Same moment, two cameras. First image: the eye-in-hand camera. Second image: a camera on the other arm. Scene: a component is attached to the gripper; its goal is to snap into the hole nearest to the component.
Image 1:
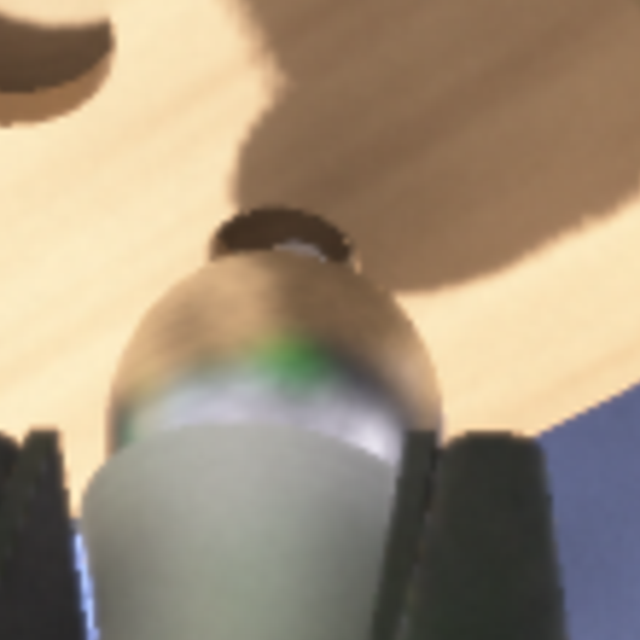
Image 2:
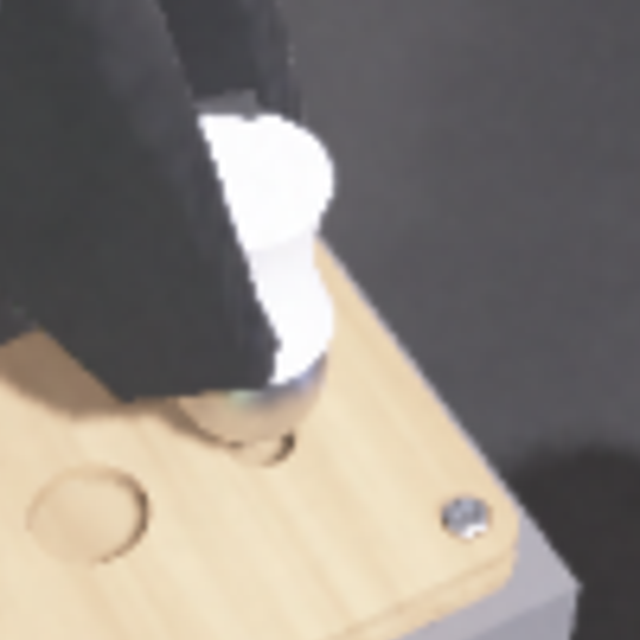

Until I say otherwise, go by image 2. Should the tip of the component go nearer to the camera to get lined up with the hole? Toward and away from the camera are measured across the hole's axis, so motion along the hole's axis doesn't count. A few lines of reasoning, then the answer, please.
Image 2: tip at [253, 423], hole at [260, 437]
Image 1: tip at [296, 264], hole at [282, 261]
Let g be the gap along the axis, d the offset away from image 2's camera, and s the offset to the right in image 2
s ≈ -0.7 mm
In image 2 it looks 1.6 mm out along the axis: 0.59 g + 0.81 d = 1.6
In image 1 it looks 0.0 mm out along the axis: 0.74 g - 0.29 d + 0.61 s = 0.0
Solving: g = 1.1 mm, d = 1.2 mm
Answer: yes
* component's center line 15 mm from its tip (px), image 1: [270, 478]
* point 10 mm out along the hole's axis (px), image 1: [264, 399]
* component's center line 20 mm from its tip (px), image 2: [245, 311]
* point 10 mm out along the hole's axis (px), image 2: [256, 383]
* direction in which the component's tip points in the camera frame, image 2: [0.01, 0.58, 0.81]
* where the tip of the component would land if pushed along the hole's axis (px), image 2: [253, 429]
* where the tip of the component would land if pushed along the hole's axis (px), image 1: [298, 249]
